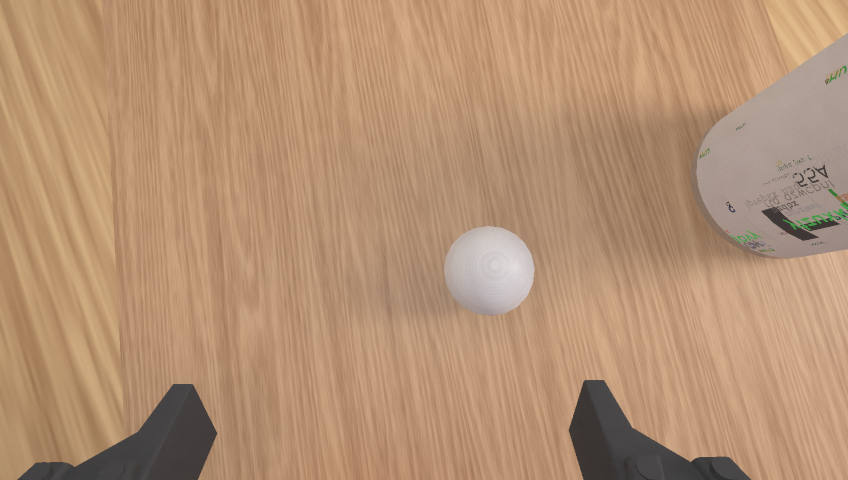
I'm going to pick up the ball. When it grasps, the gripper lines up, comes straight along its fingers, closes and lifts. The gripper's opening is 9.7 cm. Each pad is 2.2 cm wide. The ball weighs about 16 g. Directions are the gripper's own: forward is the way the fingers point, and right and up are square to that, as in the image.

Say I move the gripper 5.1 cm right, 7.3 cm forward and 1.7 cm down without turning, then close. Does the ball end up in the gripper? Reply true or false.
true
